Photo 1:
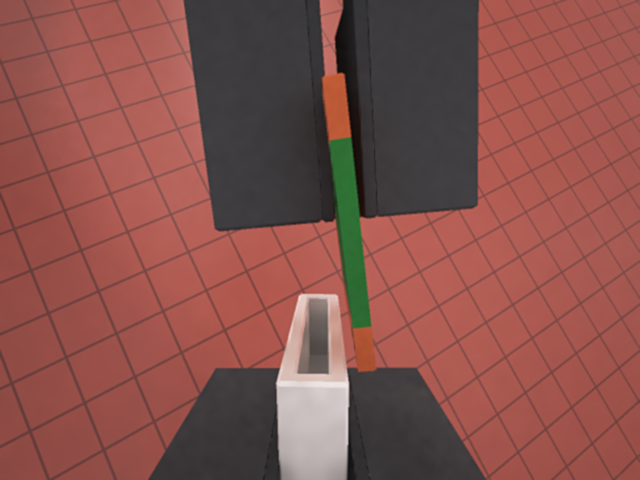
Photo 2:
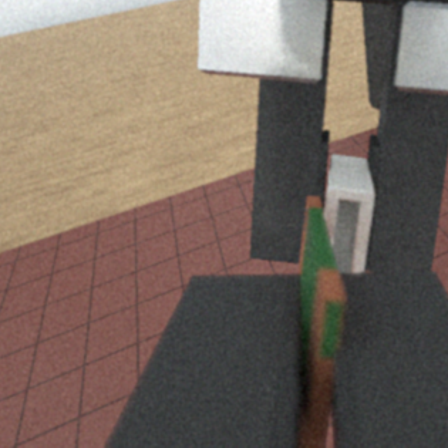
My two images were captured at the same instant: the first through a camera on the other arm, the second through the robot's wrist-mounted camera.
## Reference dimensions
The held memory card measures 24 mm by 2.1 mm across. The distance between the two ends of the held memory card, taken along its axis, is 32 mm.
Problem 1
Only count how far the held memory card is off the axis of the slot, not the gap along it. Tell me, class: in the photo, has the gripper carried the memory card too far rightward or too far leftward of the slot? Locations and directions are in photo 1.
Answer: It has carried it too far rightward.

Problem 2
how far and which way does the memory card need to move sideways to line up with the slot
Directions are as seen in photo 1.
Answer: 6.4 mm left

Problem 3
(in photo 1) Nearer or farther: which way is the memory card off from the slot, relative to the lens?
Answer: Nearer

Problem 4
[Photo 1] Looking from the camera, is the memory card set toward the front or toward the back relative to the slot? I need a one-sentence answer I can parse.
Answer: It is set toward the front.

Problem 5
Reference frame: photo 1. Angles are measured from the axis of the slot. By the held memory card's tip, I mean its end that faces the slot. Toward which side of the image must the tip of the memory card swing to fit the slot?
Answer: Left

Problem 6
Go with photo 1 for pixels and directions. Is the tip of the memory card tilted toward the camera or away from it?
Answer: away

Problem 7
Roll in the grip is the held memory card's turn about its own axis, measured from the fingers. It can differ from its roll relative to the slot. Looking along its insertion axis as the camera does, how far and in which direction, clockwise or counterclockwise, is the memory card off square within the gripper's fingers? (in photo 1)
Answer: It's 7° clockwise off square in the fingers.
